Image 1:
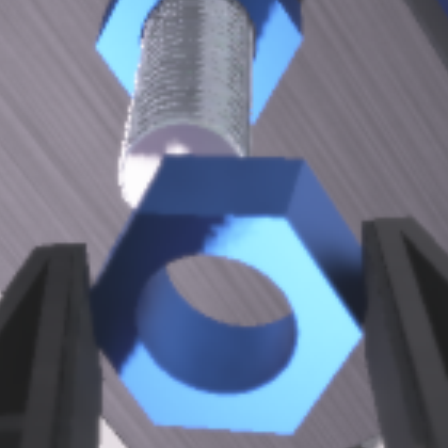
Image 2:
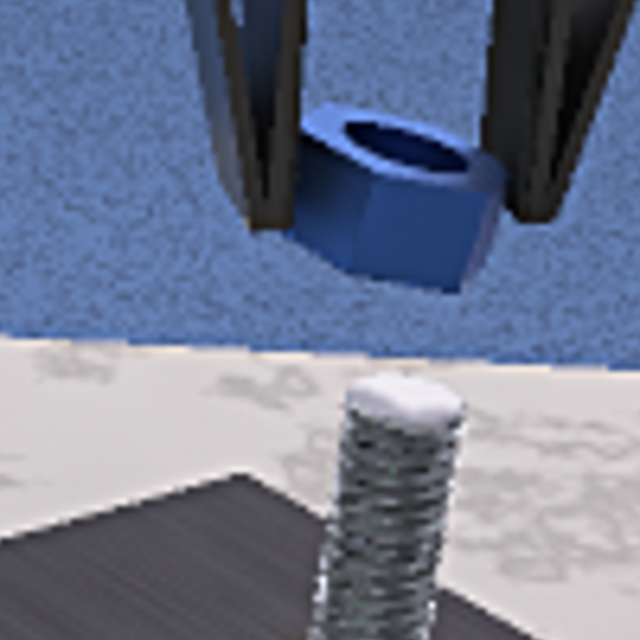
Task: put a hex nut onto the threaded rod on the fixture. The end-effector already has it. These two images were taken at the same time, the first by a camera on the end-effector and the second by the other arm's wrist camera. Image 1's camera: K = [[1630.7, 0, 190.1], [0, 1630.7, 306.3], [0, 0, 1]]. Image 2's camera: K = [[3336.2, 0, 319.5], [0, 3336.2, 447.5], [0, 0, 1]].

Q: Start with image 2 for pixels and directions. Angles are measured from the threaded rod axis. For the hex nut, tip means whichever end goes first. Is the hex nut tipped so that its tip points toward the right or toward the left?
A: Its tip points toward the left.

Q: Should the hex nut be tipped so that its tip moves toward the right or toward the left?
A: Its tip should move toward the right.

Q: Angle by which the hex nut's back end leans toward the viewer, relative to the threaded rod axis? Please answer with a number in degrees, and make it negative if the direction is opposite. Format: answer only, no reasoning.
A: -3

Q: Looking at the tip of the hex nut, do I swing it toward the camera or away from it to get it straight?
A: Away

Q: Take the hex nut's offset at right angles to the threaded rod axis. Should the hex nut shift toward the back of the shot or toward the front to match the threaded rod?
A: Toward the back
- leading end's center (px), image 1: [239, 260]
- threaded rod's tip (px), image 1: [184, 179]
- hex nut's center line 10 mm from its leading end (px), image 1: [217, 325]
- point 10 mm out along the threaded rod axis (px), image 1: [178, 231]
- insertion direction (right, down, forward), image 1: [0.04, -0.51, 0.86]
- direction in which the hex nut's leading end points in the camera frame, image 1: [0.20, -0.52, 0.83]
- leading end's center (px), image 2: [375, 248]
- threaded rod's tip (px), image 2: [406, 398]
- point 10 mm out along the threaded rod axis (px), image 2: [421, 302]
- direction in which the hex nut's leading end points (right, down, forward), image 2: [-0.28, 0.90, 0.35]
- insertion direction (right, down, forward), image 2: [-0.13, 0.90, 0.41]
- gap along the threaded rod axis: 15 mm
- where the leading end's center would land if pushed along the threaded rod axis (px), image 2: [353, 397]
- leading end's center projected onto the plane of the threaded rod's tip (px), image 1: [242, 176]
